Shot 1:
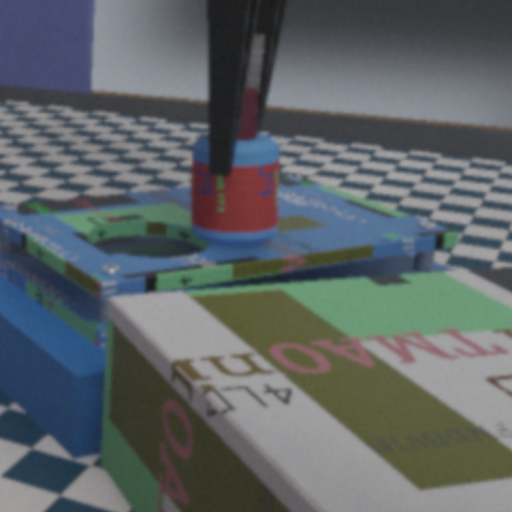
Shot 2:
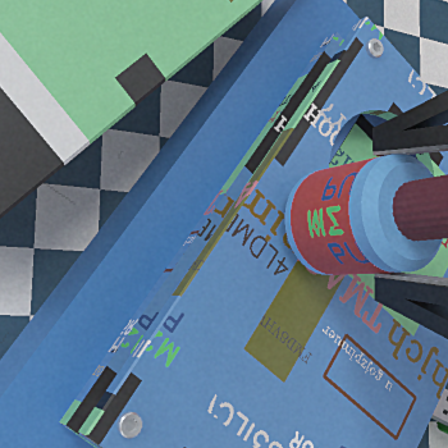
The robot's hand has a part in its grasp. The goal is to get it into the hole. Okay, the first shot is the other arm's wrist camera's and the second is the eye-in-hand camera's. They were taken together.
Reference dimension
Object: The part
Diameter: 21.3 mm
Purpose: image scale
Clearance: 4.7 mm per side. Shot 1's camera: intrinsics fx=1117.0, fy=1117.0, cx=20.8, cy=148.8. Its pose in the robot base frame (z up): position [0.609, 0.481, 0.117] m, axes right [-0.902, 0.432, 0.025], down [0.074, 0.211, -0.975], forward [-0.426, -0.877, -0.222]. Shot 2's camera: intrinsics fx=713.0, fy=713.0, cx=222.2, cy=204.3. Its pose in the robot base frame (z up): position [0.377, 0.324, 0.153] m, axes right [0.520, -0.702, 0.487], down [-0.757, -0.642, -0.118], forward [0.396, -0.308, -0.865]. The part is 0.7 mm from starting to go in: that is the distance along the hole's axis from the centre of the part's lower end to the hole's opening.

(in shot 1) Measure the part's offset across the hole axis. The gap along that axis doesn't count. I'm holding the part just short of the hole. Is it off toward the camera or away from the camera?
It's off away from the camera.

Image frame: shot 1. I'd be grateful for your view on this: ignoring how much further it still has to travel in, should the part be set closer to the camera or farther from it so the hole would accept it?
closer

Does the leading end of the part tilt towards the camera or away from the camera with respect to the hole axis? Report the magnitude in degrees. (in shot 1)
1° towards

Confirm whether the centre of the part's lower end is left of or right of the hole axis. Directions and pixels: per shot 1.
right

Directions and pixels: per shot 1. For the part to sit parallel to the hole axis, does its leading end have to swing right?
no

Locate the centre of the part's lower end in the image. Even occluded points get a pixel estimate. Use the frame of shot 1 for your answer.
[234, 236]

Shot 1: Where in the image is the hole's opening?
[148, 238]

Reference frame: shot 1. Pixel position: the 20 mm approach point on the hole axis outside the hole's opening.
[152, 160]

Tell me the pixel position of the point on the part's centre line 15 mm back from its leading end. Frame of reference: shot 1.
[234, 178]

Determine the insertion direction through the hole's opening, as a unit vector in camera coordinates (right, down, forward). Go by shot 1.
[-0.02, 0.97, 0.22]

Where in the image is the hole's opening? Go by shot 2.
[384, 177]

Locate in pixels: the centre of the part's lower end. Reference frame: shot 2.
[319, 223]

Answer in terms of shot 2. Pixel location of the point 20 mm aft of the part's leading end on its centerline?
[391, 213]

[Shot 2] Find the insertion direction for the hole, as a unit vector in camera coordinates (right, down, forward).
[-0.49, 0.12, 0.87]

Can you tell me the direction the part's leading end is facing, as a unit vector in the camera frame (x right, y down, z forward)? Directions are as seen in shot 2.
[-0.54, 0.11, 0.84]

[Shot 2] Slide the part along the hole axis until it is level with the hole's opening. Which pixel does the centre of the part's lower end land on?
[318, 223]

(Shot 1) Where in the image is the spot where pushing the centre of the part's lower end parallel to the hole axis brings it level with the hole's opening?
[234, 239]
